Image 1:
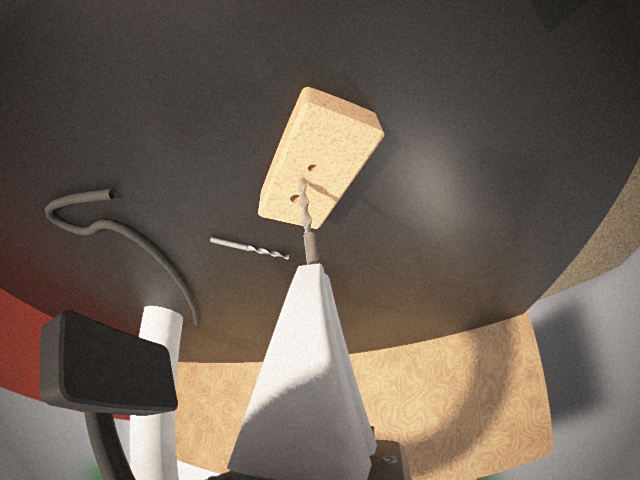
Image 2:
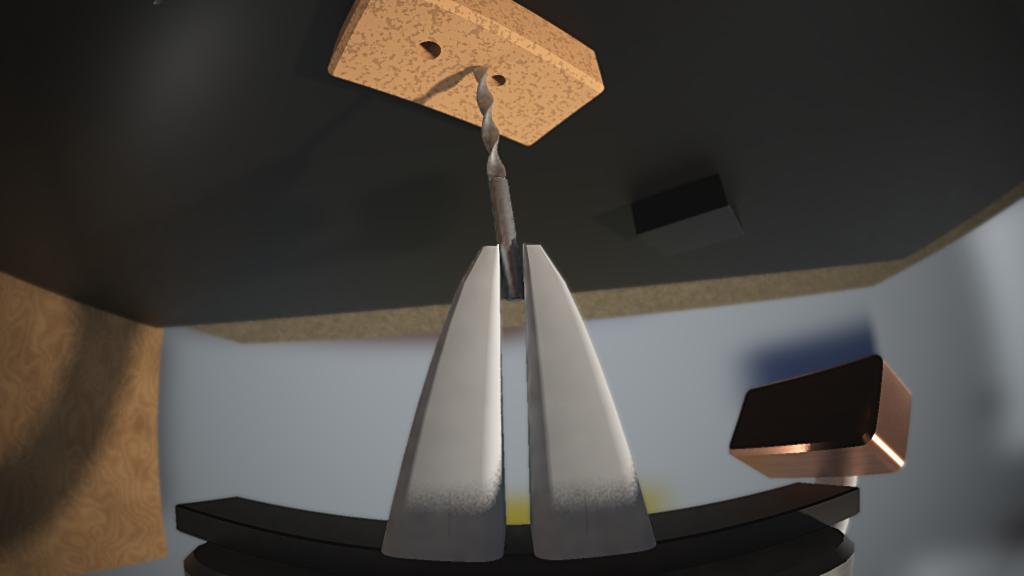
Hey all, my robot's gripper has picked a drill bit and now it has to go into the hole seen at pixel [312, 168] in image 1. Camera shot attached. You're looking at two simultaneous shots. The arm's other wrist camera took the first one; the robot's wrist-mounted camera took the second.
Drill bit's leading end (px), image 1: [301, 180]
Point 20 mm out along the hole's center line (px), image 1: [314, 203]
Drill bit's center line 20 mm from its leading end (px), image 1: [306, 212]
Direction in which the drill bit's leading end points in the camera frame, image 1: [-0.13, -0.75, 0.65]
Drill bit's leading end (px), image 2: [480, 68]
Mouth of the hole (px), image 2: [497, 80]
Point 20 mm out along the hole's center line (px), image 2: [501, 139]
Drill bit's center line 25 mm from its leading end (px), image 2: [493, 153]
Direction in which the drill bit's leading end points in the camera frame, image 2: [-0.15, -0.97, 0.18]
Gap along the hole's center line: 2 mm
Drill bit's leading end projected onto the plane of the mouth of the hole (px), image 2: [480, 64]
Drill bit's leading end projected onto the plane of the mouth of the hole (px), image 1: [301, 178]
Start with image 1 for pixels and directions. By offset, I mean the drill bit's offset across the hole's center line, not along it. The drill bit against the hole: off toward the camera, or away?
away
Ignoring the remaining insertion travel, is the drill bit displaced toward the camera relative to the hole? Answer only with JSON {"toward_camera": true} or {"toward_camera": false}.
{"toward_camera": false}
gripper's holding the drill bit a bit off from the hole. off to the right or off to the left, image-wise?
to the left
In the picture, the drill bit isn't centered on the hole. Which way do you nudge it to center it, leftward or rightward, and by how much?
Rightward, 5 mm
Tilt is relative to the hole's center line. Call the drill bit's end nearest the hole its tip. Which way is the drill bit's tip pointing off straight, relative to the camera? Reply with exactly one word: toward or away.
away
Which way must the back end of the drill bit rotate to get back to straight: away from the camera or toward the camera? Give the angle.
Away from the camera, 6.7°
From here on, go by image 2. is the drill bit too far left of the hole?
yes
